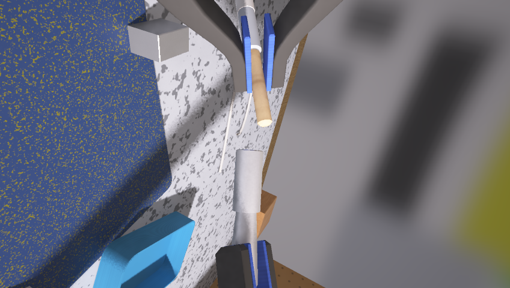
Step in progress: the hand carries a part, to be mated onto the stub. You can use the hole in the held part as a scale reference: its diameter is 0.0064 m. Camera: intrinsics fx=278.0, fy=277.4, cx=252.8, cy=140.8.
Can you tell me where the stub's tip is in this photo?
(265, 124)
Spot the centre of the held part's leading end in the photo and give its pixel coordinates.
(249, 150)
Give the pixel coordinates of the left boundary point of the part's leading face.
(236, 149)
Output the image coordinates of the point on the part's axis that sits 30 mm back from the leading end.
(245, 229)
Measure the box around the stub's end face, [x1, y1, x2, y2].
[260, 122, 270, 126]
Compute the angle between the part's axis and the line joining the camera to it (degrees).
86°
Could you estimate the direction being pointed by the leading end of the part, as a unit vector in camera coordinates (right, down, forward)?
[0.06, -0.99, 0.10]
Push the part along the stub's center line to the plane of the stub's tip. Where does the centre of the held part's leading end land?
(246, 126)
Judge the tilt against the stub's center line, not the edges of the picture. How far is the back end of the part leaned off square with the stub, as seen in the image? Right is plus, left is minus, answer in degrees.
-12°
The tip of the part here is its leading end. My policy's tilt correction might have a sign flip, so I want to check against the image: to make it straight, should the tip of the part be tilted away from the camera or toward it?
The tip should be tilted away from the camera.
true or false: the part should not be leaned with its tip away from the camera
false
